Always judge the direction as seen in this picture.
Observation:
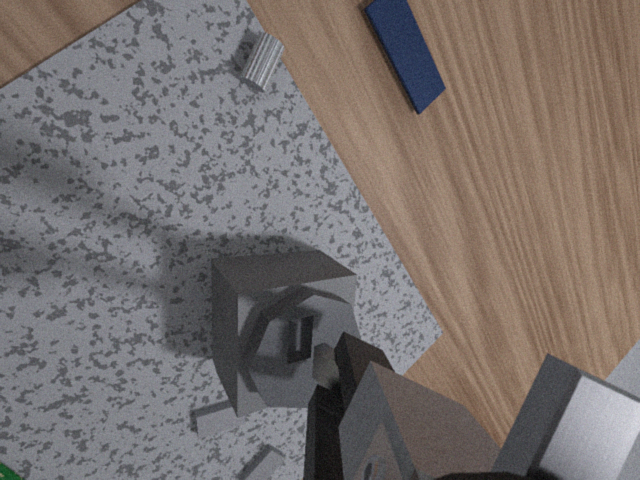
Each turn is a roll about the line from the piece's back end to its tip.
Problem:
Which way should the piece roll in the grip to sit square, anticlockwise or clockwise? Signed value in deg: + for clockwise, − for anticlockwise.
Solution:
25
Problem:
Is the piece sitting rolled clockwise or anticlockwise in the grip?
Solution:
Anticlockwise
